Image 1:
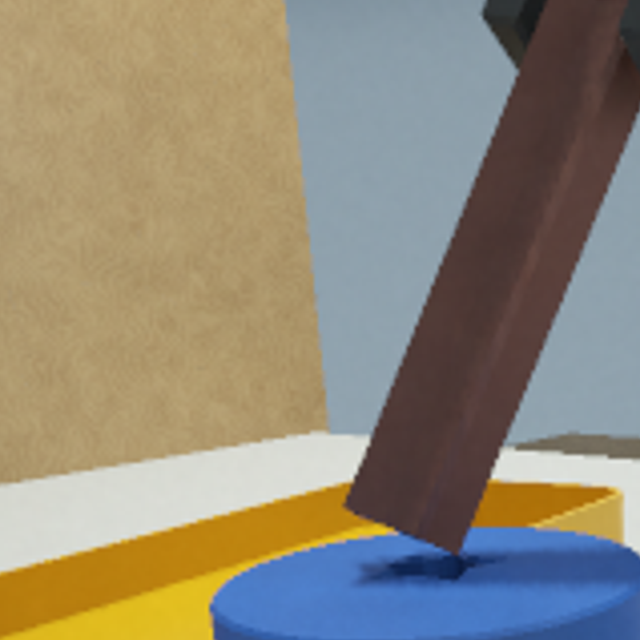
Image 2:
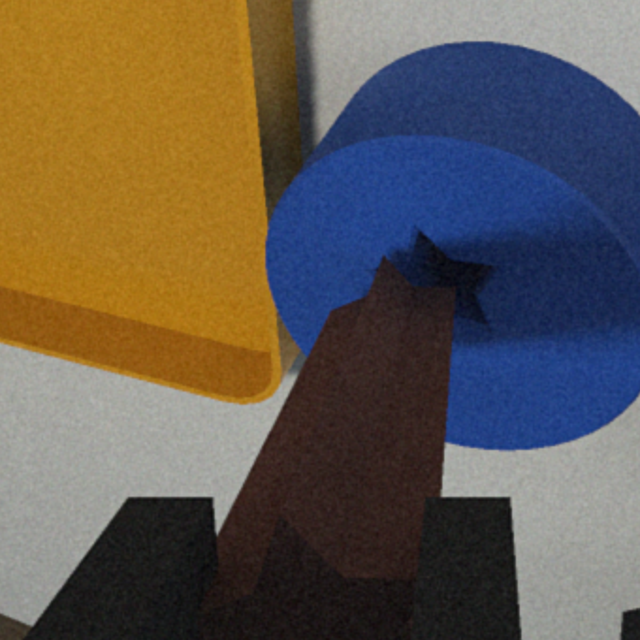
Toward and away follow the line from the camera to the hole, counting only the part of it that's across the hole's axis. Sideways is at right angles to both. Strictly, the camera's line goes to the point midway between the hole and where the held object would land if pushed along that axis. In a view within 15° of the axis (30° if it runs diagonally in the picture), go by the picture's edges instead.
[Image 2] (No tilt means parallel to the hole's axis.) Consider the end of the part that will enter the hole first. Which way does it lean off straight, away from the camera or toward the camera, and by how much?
Away from the camera, 30°
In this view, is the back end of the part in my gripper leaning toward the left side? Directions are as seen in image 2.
No
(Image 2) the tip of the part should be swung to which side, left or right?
right
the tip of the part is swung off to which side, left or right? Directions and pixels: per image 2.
left
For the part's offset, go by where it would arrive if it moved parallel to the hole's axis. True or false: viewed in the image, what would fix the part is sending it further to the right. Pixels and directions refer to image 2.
True
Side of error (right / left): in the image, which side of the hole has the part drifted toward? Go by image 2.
Left
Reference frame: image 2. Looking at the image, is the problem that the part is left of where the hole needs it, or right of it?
It's left of it.
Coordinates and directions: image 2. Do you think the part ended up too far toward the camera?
No
